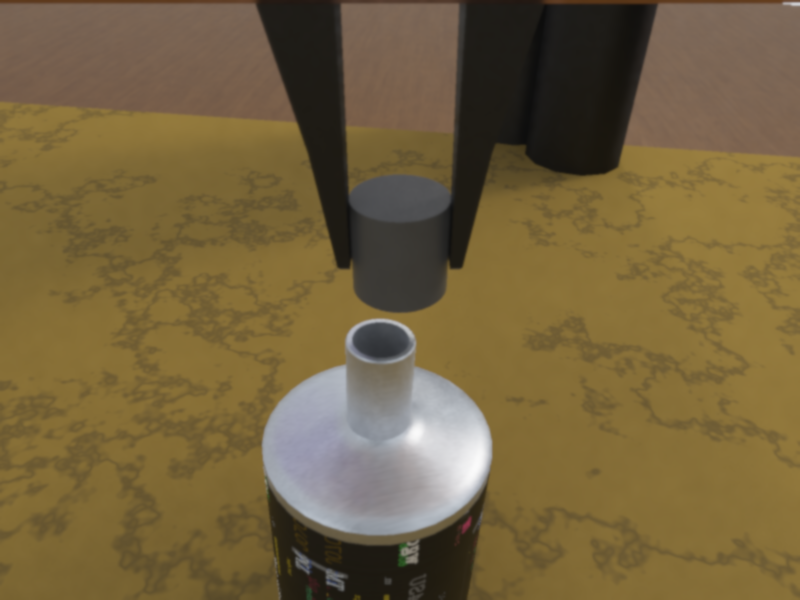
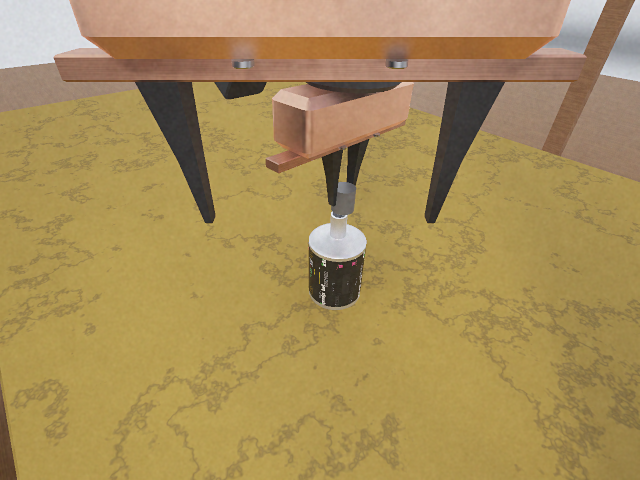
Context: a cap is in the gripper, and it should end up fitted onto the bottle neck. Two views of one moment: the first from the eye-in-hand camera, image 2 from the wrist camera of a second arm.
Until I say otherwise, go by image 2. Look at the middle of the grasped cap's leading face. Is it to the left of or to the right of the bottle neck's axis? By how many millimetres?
2.2 mm right

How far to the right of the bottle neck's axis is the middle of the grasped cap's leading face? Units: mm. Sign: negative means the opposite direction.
2.2

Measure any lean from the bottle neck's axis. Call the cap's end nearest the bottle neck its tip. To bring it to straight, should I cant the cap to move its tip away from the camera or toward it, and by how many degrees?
Tip away from the camera, 2.2°

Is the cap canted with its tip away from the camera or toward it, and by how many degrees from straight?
Tip toward the camera, 2.2°

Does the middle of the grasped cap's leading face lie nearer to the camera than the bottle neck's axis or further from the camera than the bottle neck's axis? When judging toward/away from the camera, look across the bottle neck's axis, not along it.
Nearer

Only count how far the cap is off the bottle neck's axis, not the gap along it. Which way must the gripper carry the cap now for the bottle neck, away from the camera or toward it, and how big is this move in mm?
Away from the camera, 6.0 mm.

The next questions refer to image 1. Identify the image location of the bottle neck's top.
(380, 339)

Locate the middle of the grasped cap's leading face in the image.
(400, 285)

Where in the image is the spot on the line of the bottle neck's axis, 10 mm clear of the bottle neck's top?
(382, 295)

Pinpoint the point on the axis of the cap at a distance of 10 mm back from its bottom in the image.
(400, 239)

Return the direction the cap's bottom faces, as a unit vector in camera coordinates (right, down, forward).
[0.00, 0.81, 0.59]

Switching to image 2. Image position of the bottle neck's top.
(339, 213)

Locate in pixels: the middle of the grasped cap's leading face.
(342, 209)

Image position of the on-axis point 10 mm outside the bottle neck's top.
(339, 202)

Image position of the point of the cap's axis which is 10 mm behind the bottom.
(343, 197)

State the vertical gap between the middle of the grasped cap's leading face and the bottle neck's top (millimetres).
8.3

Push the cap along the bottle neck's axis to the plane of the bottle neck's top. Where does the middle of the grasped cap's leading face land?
(341, 218)

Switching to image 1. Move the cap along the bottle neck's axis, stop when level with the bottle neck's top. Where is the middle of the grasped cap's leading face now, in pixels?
(398, 321)

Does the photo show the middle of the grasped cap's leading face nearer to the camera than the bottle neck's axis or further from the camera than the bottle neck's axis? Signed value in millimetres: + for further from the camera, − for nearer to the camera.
5.6

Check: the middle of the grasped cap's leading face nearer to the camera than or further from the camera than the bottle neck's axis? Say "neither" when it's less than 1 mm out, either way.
Further
